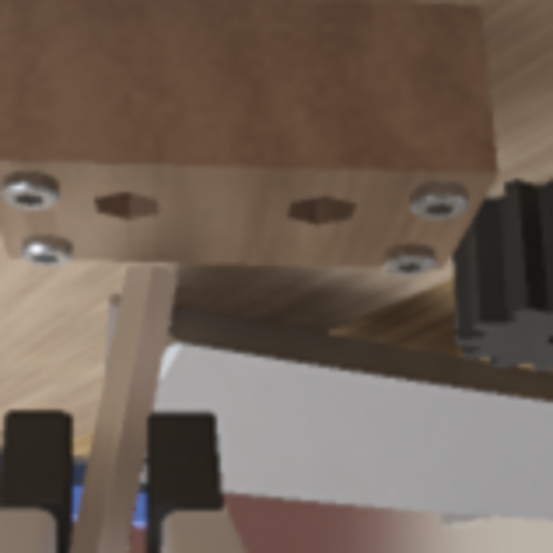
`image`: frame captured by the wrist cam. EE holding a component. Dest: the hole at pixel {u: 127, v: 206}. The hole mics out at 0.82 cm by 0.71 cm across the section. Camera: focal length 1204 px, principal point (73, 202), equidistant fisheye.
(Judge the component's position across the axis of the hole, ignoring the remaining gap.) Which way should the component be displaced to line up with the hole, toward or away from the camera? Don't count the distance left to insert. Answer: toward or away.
toward

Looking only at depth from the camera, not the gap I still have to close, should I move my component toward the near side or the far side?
Toward the near side.
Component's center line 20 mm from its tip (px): (124, 423)
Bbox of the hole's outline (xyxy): [94, 192, 158, 219]
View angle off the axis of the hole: 67°

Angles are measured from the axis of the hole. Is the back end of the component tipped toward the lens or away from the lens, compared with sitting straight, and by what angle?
Toward the lens, 8°

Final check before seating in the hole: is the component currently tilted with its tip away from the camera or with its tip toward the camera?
It is tilted with its tip 8° away from the camera.
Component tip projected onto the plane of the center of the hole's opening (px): (152, 261)

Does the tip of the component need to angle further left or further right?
Further left

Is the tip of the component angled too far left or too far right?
Too far right
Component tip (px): (151, 277)
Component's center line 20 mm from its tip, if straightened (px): (145, 432)
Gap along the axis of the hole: 2.2 mm

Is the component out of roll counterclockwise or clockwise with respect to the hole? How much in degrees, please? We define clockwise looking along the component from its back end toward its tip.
Unclear from this view: somewhere between 15° clockwise and 14° counterclockwise. I'd look again from closer, or from another side.
